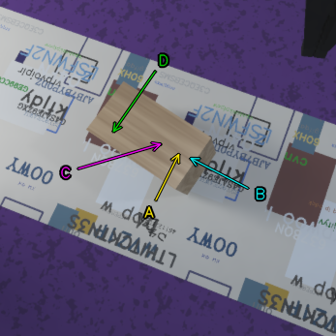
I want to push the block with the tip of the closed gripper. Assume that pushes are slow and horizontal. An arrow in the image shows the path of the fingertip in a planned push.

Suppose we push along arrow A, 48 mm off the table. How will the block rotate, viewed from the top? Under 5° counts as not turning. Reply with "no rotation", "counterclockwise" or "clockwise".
counterclockwise
